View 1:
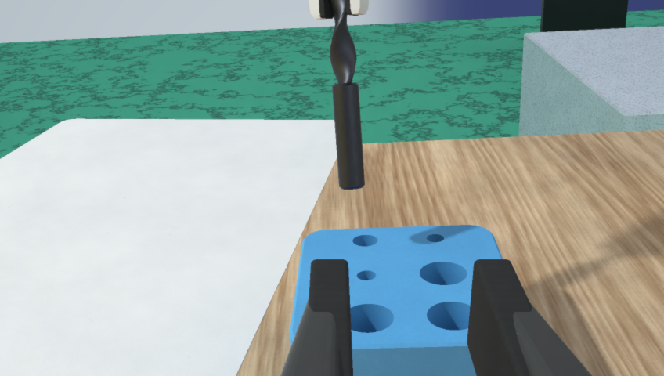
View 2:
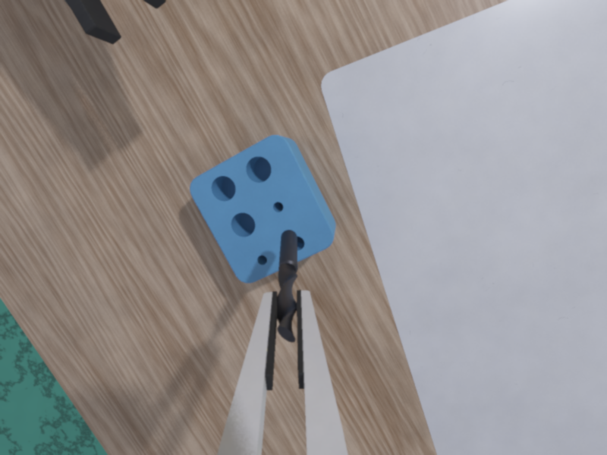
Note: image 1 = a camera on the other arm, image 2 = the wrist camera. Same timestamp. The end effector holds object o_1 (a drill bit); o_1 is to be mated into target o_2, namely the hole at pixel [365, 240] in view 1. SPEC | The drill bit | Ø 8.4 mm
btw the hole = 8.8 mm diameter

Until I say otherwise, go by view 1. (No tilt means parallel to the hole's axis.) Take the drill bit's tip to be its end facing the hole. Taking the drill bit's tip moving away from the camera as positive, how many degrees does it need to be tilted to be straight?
15°
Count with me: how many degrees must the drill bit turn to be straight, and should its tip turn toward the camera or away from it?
15 degrees, away from the camera.
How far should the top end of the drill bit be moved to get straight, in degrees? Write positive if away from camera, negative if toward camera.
-15°
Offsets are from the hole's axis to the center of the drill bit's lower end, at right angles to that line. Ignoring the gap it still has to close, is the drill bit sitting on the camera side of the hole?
Yes
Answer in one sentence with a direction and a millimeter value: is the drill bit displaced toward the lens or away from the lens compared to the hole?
It is displaced 9.1 mm toward the lens.
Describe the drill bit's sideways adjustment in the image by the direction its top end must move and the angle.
Right, 2°
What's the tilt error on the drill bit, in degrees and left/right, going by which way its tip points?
2° right
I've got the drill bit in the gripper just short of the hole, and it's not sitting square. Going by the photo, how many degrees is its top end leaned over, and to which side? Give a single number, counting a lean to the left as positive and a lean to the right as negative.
2°
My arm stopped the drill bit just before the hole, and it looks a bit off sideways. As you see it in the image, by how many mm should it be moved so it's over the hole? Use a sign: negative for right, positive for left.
-3.7 mm
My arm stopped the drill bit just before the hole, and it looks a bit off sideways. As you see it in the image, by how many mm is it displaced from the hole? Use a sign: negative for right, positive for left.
+3.7 mm
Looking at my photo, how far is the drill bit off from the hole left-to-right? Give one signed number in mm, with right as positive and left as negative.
-3.7 mm
